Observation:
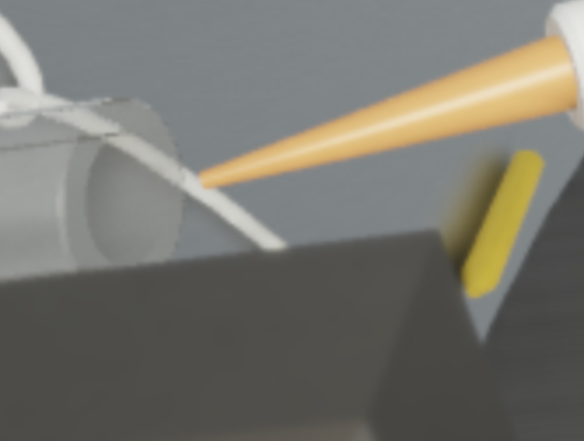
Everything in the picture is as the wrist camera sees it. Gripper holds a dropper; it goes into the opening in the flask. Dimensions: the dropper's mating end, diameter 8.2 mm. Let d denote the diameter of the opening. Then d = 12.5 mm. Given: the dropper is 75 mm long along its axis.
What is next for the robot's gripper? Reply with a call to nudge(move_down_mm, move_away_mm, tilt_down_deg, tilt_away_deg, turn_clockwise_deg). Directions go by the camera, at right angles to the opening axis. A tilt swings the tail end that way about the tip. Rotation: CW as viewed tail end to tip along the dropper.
nudge(0.7, -1.0, 11, -28, 0)
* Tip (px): (201, 181)
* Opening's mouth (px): (128, 198)
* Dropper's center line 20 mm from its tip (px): (412, 117)
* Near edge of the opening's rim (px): (85, 203)
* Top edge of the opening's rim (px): (126, 131)
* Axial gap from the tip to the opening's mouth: 6.8 mm
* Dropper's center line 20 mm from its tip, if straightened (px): (401, 155)
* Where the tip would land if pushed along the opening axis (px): (134, 189)
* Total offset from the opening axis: 1.2 mm
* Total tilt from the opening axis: 30 degrees
